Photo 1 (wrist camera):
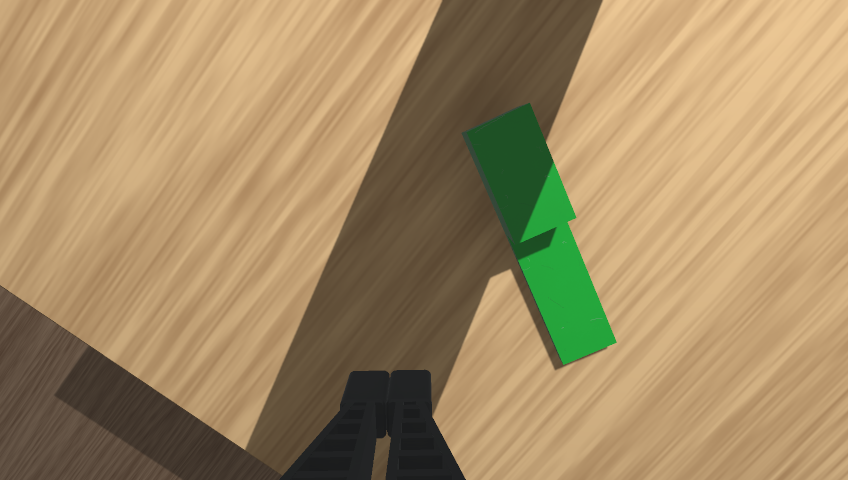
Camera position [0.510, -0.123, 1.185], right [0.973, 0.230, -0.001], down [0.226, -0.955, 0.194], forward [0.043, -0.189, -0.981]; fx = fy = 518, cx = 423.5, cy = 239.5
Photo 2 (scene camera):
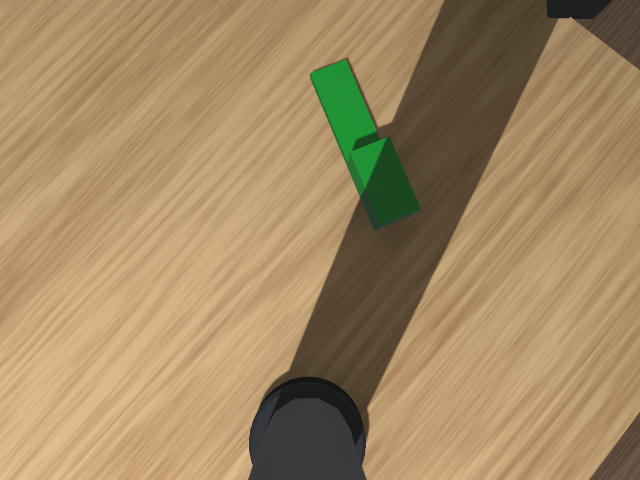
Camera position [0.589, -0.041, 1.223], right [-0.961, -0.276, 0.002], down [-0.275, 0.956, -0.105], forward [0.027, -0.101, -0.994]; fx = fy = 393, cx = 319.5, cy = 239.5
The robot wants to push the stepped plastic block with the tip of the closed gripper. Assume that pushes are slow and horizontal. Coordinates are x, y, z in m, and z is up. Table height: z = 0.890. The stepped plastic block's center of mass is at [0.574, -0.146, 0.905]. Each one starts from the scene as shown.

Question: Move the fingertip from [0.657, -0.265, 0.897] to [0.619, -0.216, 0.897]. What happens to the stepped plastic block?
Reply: It slides along with almost no turn.

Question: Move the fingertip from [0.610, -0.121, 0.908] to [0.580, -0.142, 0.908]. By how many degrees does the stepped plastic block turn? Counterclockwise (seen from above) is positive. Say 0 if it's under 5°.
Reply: 0

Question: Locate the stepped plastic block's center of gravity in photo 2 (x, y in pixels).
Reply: [371, 165]

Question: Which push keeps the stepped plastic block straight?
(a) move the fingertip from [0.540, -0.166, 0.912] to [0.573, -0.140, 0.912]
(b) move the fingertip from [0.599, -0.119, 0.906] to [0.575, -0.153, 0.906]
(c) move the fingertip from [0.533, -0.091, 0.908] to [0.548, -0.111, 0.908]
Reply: (c)

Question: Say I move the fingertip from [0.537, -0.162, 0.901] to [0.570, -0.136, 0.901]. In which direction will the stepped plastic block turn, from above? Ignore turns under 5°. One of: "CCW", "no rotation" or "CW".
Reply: CW

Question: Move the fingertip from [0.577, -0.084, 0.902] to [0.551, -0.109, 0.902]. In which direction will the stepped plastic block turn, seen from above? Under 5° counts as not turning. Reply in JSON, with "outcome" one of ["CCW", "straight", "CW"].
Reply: {"outcome": "CCW"}
